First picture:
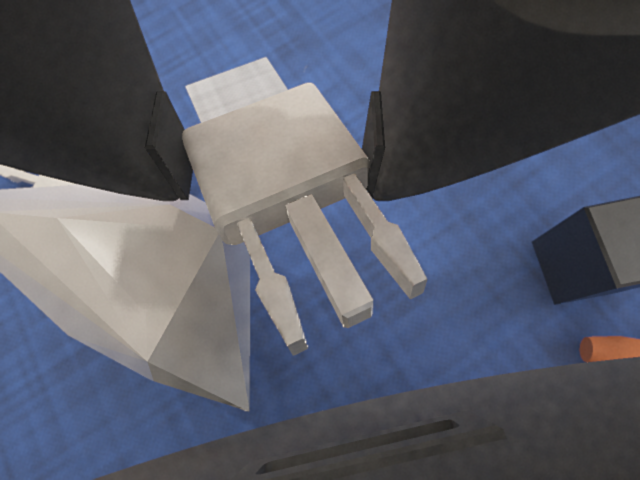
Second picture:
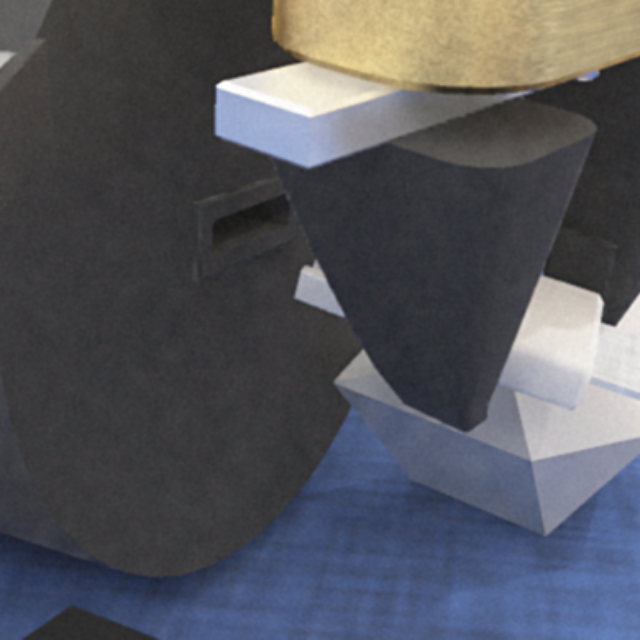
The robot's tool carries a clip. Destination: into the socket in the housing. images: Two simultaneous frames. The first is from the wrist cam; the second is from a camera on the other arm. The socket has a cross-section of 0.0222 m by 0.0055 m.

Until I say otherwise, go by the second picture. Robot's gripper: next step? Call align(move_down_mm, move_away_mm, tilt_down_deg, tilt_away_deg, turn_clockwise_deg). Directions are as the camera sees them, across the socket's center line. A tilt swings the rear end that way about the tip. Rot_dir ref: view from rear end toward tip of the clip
align(-3.8, 2.8, -9, -17, 5)
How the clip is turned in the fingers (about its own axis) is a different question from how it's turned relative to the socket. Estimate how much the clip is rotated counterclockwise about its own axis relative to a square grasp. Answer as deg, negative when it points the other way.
-6
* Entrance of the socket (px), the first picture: (356, 445)
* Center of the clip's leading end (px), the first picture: (359, 317)
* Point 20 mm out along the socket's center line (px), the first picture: (316, 272)
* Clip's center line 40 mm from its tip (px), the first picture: (255, 125)
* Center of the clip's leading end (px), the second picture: (317, 259)
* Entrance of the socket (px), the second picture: (253, 222)
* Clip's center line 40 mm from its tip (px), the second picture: (579, 346)
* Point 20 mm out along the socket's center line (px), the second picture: (369, 241)
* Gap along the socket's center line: 13.6 mm
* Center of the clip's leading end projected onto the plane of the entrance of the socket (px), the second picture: (239, 245)
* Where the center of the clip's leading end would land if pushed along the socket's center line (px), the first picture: (389, 433)
